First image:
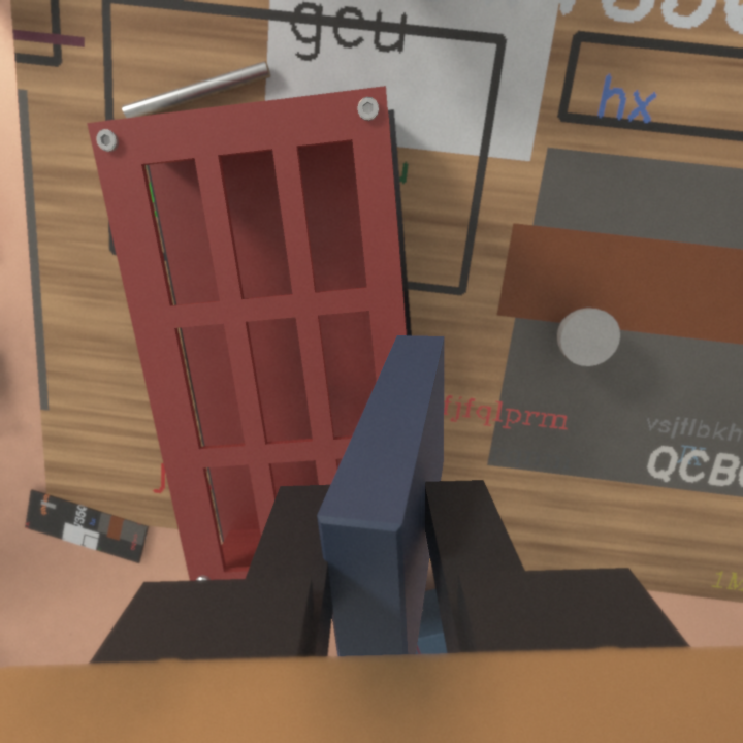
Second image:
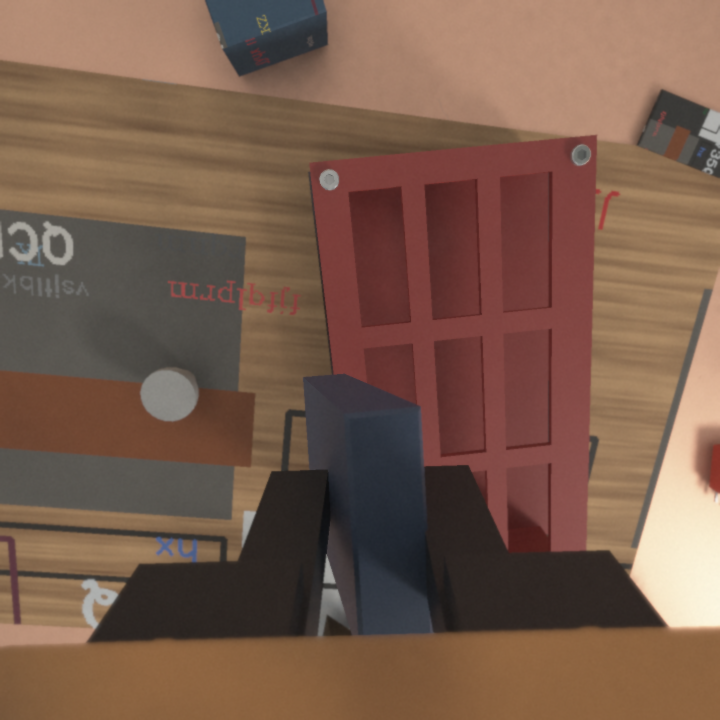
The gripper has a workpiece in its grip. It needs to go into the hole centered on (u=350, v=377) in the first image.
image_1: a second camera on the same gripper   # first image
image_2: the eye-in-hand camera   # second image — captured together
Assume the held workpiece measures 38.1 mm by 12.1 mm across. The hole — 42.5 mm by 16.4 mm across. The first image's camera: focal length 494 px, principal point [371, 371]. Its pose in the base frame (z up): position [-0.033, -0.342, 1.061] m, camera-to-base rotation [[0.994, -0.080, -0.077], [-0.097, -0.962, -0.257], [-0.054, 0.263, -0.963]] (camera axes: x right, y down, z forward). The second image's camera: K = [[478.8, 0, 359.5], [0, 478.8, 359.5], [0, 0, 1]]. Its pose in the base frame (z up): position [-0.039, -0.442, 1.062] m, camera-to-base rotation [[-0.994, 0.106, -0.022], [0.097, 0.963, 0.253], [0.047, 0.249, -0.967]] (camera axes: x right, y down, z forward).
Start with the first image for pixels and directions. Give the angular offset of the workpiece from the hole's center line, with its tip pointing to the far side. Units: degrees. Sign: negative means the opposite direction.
-12

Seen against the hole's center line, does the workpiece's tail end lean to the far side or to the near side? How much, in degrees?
12 deg to the far side

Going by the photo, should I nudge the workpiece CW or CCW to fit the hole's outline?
Nudge it 3° CCW.

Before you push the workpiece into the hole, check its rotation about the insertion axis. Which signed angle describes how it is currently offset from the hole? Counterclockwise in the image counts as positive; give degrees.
-3°

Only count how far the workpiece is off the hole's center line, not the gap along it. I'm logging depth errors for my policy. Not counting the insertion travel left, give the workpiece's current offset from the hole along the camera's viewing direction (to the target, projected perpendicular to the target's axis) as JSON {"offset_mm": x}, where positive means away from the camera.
{"offset_mm": -3.2}

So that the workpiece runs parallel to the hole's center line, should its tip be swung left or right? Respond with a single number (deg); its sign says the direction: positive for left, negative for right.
+8

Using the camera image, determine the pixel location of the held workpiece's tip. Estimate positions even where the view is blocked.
[422, 399]

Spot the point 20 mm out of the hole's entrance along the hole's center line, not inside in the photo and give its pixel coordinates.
[344, 396]

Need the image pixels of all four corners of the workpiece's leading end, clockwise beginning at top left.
[400, 336], [441, 337], [441, 455], [405, 453]

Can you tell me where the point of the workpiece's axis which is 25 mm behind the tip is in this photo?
[408, 452]

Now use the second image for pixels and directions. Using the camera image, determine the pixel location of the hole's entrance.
[393, 405]

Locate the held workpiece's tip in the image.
[327, 440]

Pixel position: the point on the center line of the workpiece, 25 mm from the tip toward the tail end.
[342, 462]

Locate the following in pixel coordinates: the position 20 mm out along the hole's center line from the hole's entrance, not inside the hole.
[400, 428]

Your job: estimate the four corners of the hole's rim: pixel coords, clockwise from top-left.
[363, 348], [412, 343], [421, 459], [375, 464]

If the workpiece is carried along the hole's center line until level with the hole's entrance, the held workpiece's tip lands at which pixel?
[329, 410]

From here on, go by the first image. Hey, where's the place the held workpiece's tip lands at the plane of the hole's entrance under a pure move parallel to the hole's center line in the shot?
[418, 375]

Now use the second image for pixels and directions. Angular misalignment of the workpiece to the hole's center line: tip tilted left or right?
Left

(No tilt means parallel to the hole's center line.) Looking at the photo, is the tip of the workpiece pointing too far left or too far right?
It's pointing too far left.

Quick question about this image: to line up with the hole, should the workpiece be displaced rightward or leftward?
It should be displaced rightward.
